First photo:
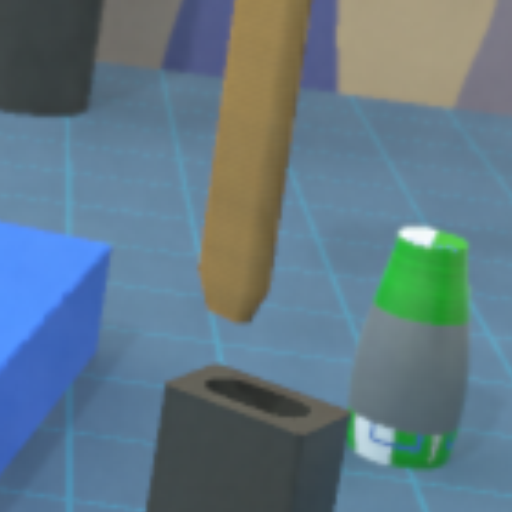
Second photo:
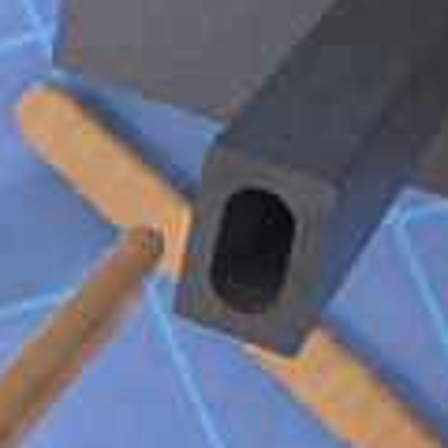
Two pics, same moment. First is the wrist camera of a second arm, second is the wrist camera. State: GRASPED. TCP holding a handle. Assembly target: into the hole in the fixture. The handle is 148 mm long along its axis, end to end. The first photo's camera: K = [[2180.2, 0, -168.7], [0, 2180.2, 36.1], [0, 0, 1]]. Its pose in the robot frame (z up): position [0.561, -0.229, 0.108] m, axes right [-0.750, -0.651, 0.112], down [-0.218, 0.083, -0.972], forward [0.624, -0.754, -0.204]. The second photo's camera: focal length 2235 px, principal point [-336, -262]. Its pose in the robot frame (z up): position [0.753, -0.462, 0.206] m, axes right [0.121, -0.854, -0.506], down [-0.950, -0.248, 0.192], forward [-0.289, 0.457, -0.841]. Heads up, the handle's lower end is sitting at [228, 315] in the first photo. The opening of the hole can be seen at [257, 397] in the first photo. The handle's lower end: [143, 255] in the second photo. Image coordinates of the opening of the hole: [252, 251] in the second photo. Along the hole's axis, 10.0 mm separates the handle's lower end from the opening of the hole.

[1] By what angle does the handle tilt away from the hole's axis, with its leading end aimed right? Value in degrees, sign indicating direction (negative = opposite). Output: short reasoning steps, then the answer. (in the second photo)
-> Leading end at [143, 255]
30 mm back along its center line: [8, 410]
If it were straight, that would be at [7, 417]
The difference has a component of 1.0 px right
At about 13.63 px/mm, that's 1.0 / 13.63 = 0.1 mm
Its back end leans asin(0.1 / 30) = 0° that way
Answer: 0

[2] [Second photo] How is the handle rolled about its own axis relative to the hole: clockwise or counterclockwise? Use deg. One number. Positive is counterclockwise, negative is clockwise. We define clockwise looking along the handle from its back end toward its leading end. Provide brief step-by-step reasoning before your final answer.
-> Across its leading end, its midline runs from [132, 247] to [154, 262]
Matched to the hole, that would run from [131, 250] to [155, 259]
So it's rolled about 16° clockwise
Answer: -16

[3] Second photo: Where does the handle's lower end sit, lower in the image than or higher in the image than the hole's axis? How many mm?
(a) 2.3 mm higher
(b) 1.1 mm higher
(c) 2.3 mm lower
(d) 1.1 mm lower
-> a

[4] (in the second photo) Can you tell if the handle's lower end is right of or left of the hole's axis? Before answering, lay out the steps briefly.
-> Leading end at [143, 255], hole at [252, 251]
Gap along the axis ≈ 10.0 mm
Pushed straight in, it lands at [181, 210]
Its miss has a component of 74.2 px left
Scale that way ≈ 11.74 px/mm
Offset = 74.2 / 11.74 = 6.3 mm
Answer: left
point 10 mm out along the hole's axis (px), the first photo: [272, 307]
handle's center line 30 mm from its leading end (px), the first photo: [268, 31]
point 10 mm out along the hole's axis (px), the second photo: [217, 298]
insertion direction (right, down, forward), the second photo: [0.51, -0.19, 0.84]
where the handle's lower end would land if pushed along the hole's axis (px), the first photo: [214, 406]

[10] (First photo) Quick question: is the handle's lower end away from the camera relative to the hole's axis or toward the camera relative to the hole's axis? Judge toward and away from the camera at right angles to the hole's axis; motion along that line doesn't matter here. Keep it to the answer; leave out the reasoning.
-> toward

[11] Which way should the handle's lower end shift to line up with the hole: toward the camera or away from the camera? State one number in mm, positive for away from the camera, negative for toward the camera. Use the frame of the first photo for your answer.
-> 5.2
